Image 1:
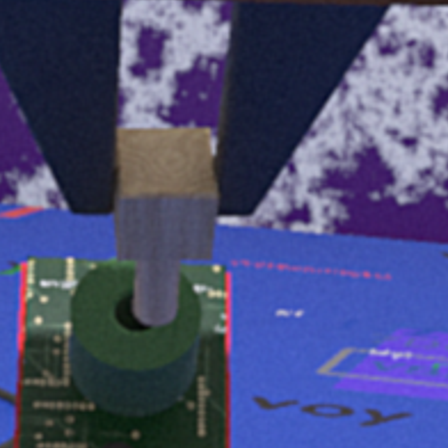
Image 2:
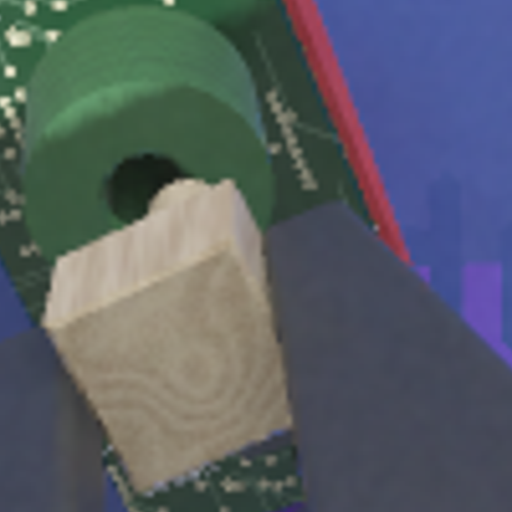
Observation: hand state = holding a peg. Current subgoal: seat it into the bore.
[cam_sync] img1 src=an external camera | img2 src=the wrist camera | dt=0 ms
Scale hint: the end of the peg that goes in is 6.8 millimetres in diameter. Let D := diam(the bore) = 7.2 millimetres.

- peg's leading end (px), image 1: (154,310)
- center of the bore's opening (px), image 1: (136,311)
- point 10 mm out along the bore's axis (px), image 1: (138,280)
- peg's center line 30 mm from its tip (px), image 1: (164,179)
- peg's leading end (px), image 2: (189,217)
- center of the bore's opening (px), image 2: (148,195)
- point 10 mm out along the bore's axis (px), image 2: (153,253)
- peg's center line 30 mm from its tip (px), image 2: (185,351)
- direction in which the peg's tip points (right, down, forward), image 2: [0.07, -0.23, 0.97]
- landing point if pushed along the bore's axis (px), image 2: (187,199)
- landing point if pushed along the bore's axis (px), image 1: (154,321)
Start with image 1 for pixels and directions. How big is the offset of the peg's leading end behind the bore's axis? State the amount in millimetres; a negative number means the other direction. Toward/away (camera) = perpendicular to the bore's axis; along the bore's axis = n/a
-1.5
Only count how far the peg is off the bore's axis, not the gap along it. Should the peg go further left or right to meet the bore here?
left
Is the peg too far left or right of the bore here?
right
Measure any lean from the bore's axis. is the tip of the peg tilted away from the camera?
no
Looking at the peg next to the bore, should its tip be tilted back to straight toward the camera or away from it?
Its tip should be tilted back away from the camera.
